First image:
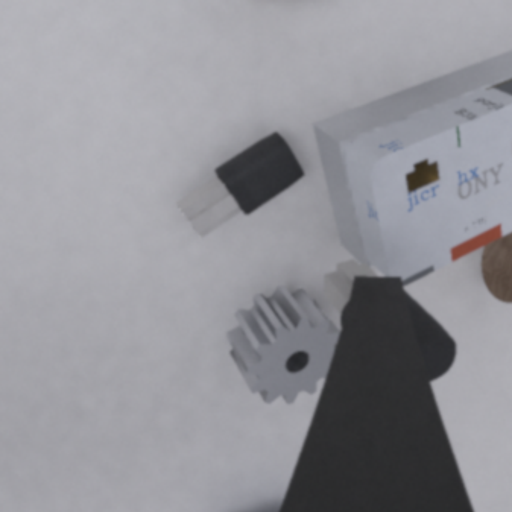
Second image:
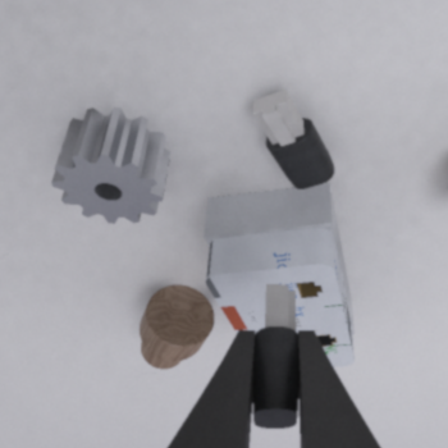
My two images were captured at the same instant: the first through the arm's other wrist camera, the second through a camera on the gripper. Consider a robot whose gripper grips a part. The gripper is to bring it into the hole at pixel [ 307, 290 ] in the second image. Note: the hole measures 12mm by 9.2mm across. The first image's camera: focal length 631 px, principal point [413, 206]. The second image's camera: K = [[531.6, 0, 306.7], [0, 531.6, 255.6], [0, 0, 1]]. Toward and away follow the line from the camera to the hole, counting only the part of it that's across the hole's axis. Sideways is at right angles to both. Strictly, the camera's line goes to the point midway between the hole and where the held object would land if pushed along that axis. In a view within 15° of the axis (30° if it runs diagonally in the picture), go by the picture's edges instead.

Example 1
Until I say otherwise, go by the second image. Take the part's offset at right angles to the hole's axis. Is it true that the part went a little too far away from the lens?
No

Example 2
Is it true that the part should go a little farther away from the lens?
Yes

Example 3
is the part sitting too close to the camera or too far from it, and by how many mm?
too close to the camera, 39.7 mm

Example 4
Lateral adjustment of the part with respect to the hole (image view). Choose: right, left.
Right

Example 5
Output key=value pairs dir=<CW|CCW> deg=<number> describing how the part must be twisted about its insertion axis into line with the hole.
dir=CCW deg=12.2
